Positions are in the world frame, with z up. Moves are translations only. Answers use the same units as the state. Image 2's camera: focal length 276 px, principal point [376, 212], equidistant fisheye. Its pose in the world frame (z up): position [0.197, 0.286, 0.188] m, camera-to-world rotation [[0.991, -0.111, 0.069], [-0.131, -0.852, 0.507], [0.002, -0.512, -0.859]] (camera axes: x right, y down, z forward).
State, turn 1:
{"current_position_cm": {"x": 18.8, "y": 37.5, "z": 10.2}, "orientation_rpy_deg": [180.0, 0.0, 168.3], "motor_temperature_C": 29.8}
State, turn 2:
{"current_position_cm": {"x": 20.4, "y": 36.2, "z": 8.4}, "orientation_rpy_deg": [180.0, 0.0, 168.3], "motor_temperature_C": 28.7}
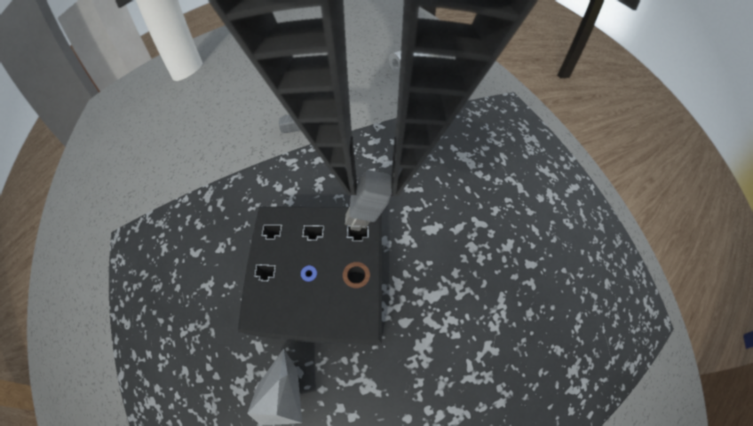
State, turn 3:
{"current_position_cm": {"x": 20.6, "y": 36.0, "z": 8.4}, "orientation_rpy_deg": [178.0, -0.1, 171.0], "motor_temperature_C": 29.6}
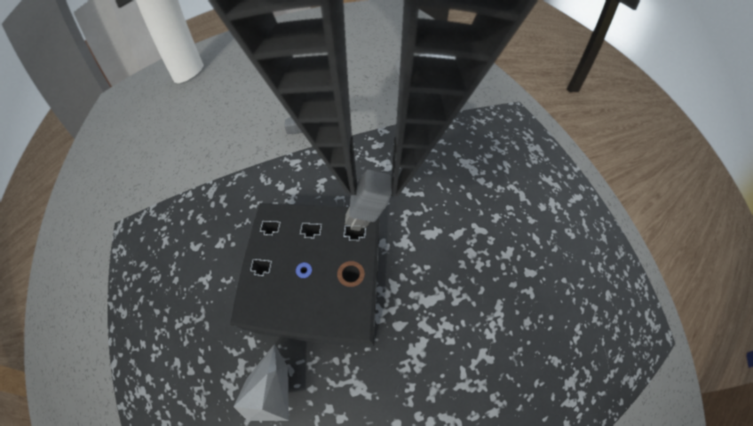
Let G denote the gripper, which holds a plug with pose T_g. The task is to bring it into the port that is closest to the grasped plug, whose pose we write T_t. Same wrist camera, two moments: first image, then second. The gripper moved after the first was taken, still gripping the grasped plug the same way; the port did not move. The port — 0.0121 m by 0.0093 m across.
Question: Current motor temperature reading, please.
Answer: 29.6 C

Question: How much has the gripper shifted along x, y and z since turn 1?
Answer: {"x": 1.8, "y": -1.5, "z": -1.8}
